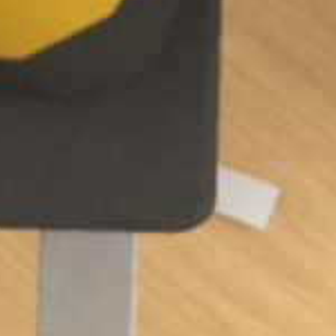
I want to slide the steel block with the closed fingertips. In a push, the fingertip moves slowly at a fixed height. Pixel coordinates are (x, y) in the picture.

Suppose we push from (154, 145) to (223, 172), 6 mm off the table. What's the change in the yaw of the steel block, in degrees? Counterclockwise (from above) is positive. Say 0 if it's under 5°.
-19

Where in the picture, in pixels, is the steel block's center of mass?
(235, 195)
